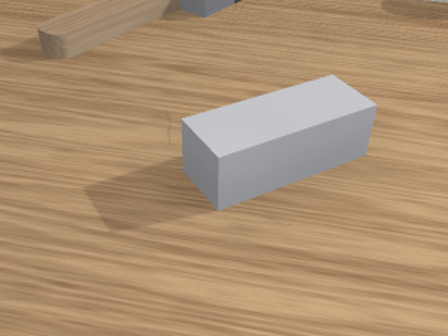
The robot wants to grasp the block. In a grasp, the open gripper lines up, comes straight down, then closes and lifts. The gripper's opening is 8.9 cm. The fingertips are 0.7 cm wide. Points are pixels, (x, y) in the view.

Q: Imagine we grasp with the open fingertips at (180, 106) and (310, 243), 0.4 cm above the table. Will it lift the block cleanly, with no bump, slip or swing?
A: Yes
